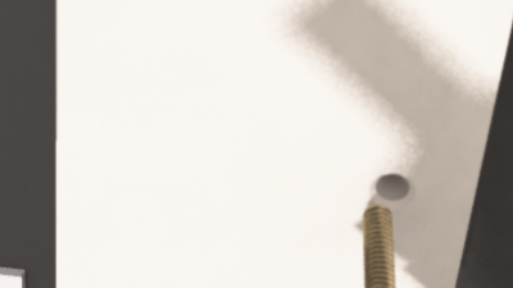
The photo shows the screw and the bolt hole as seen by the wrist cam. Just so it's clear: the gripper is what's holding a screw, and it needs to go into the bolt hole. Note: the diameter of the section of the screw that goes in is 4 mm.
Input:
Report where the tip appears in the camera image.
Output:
x=377, y=214
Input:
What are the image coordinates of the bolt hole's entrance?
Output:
x=392, y=191
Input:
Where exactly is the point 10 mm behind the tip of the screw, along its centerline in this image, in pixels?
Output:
x=379, y=270
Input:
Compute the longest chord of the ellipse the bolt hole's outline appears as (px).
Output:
35
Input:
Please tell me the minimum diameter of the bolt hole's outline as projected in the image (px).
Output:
27
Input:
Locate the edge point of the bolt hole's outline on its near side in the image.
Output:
x=392, y=177
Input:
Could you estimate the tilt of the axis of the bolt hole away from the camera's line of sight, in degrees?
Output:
40
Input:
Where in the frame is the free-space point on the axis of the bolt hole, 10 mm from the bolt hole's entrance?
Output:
x=392, y=243
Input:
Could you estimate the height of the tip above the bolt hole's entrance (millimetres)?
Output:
1.9
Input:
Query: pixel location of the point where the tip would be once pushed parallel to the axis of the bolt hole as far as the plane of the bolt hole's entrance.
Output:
x=377, y=205
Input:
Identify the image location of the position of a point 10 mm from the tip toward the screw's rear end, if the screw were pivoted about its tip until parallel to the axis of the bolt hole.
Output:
x=376, y=268
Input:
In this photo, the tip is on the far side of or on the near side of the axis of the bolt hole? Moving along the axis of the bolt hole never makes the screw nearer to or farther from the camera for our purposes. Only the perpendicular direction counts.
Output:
Far side
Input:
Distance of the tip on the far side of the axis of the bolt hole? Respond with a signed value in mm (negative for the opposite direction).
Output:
2.4
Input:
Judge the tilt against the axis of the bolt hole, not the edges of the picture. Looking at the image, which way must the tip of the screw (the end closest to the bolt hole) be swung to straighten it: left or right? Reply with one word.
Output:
right
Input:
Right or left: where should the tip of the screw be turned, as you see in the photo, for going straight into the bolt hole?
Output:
right
